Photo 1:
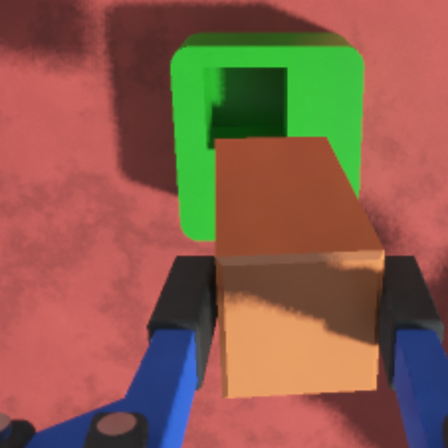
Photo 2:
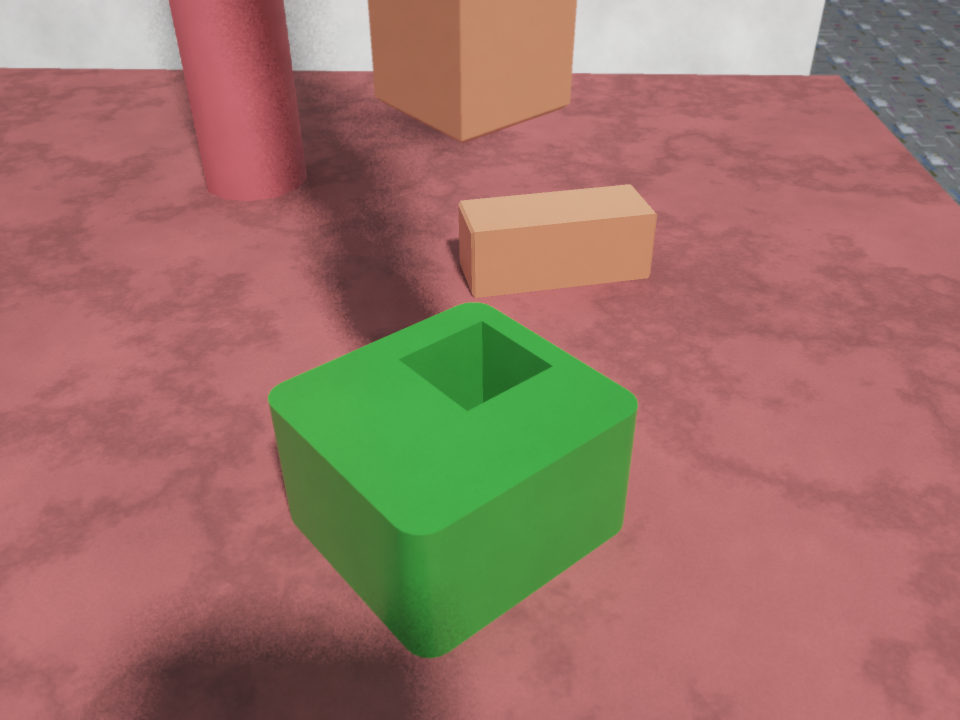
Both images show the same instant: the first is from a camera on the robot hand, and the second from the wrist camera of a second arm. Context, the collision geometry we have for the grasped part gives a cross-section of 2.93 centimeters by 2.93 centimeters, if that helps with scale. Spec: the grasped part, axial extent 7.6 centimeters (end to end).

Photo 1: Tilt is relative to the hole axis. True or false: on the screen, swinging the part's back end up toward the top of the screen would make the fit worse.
False
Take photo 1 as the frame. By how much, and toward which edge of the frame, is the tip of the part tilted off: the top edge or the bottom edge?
2° toward the top edge
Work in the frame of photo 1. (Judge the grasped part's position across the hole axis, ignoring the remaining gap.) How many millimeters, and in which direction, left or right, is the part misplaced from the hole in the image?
7.9 mm, right
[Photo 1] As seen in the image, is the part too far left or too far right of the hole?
Too far right
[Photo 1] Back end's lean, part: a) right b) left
a
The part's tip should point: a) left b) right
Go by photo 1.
b
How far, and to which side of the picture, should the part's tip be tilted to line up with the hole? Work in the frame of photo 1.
3° to the right
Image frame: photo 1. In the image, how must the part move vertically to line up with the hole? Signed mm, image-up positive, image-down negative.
+6.2 mm
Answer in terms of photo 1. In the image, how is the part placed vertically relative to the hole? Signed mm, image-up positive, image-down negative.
-6.2 mm
